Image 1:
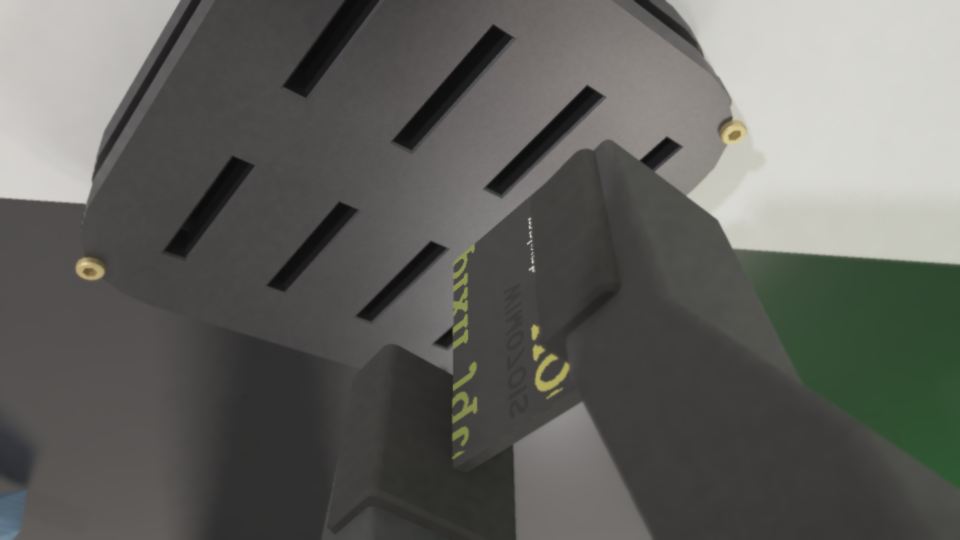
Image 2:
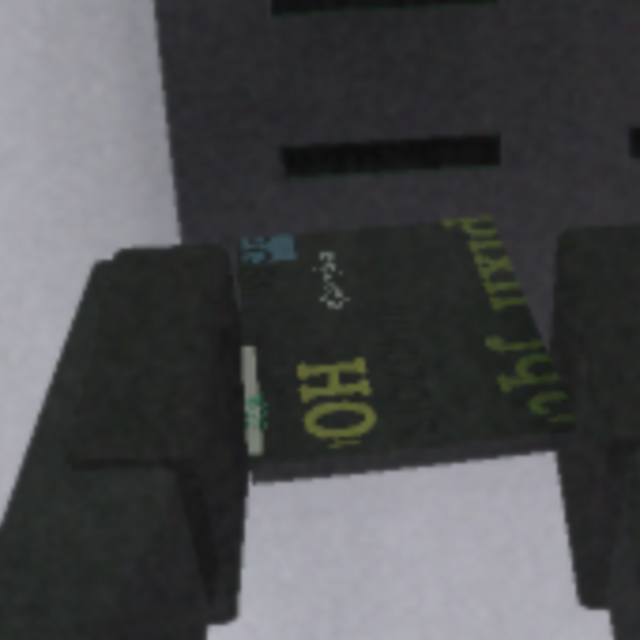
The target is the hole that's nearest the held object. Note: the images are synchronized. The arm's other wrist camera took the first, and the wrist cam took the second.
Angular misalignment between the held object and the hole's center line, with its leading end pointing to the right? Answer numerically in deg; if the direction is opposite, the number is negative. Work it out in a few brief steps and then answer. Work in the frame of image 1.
Leading end at (516, 215)
30 mm back along its center line: (528, 411)
If it were straight, that would be at (565, 412)
The difference has a component of 36.1 px to the left
At about 9.27 px/mm, that's 36.1 / 9.27 = 3.9 mm
Its rear end leans asin(3.9 / 30) = 7° that way, so its leading end points to the right
Answer: 7
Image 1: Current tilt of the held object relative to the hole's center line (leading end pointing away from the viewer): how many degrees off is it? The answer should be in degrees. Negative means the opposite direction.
3
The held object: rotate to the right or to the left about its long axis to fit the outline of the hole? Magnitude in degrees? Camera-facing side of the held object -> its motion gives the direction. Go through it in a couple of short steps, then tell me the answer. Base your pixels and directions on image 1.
Across its leading end, its midline runs from (509, 212) to (522, 219)
Matched to the hole, that would run from (509, 212) to (522, 219)
So it's rolled about 0°
Answer: 0 degrees
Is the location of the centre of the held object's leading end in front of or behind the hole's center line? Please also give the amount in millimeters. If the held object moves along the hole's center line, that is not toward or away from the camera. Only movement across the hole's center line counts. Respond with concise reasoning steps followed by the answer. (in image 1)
Image 1: leading end at (516, 215), hole at (450, 93)
Image 2: leading end at (364, 236), hole at (392, 157)
Let g be the gap along the axis, d the offset away from image 1's camera, and s the offset to the right in image 1
s ≈ 5.2 mm
In image 1 it looks 17.1 mm out along the axis: 0.61 g + 0.79 d - 0.03 s = 17.1
In image 2 it looks 6.8 mm out along the axis: 0.34 g - 0.61 d - 0.71 s = 6.8
Solving: g = 29.4 mm, d = -0.8 mm
Answer: 0.8 mm in front
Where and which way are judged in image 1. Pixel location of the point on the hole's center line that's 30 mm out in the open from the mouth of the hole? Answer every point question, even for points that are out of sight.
(479, 233)
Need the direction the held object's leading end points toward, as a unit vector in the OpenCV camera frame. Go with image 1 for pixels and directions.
[-0.02, -0.75, 0.67]
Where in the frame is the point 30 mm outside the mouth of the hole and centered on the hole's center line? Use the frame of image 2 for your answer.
(414, 263)
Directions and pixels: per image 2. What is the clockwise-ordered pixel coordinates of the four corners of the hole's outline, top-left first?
(281, 148), (501, 135), (501, 166), (284, 179)
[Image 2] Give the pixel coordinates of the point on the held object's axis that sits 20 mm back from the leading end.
(394, 361)
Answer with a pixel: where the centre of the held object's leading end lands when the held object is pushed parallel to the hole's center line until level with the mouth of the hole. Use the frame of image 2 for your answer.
(352, 137)
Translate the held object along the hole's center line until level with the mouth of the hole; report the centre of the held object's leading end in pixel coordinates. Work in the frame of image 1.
(482, 81)
